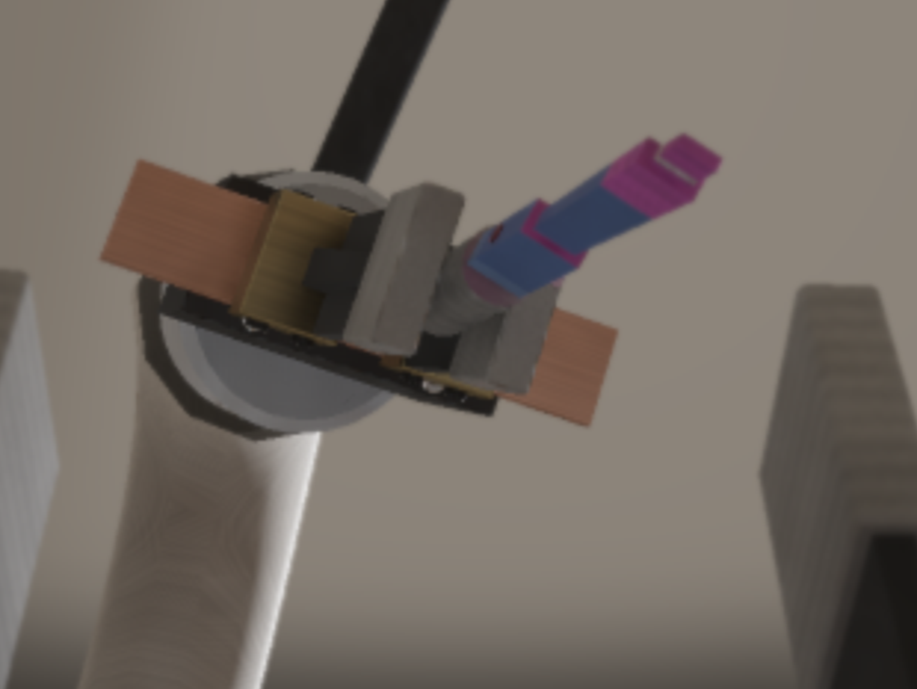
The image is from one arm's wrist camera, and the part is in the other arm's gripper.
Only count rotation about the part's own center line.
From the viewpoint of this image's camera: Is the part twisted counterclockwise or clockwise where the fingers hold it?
clockwise
